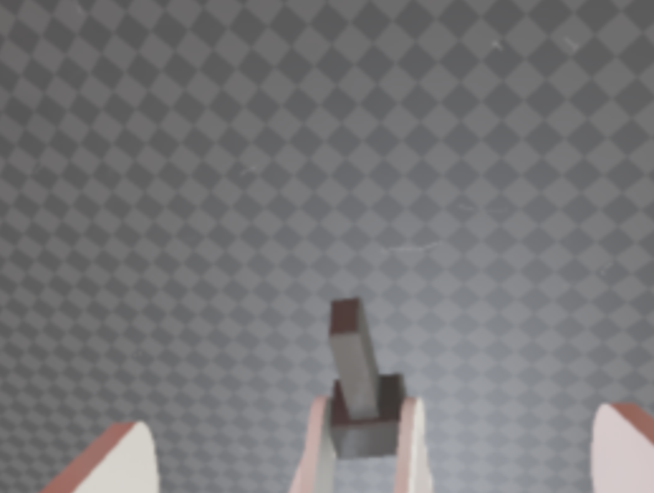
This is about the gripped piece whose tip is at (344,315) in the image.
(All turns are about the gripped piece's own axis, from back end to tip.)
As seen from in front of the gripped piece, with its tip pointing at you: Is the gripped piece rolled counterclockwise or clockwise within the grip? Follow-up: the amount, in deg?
7.8° counterclockwise

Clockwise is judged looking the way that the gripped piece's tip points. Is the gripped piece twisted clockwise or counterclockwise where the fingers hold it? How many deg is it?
7.8° clockwise
